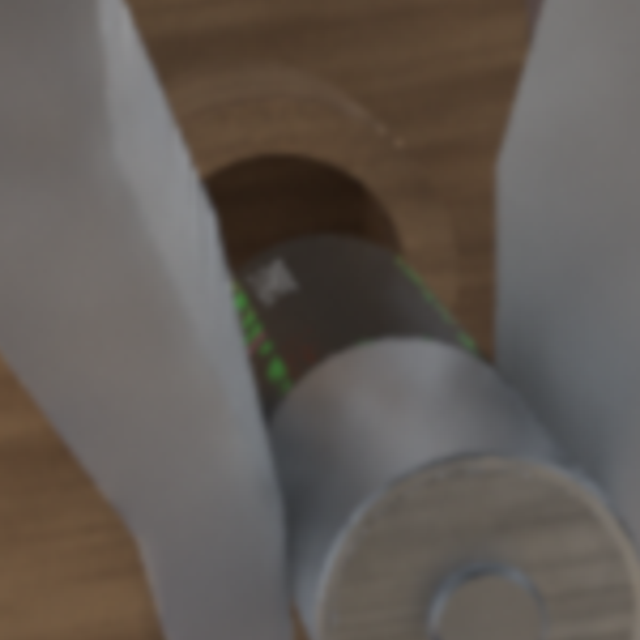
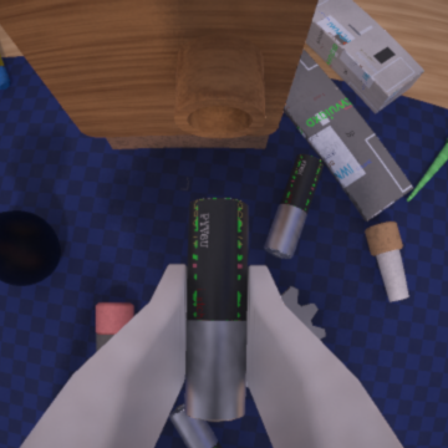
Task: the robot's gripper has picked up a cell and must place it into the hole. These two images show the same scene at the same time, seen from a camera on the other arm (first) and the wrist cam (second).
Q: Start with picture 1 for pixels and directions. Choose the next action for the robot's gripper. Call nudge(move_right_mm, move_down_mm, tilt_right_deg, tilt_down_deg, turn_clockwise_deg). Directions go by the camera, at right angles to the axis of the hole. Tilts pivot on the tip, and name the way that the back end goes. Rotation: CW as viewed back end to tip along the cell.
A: nudge(0.2, 0.1, 0, 0, 0)
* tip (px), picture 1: (323, 356)
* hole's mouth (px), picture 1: (278, 280)
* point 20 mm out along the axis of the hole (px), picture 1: (320, 348)
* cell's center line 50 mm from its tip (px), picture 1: (485, 617)
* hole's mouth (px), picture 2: (219, 120)
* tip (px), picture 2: (218, 204)
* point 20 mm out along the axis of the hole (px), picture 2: (219, 194)
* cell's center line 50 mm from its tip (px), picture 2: (214, 414)
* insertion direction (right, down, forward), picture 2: [0.02, -1.00, 0.03]
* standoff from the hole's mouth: 22.5 mm
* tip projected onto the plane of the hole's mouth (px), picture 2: (219, 120)
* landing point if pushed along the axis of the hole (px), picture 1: (275, 278)
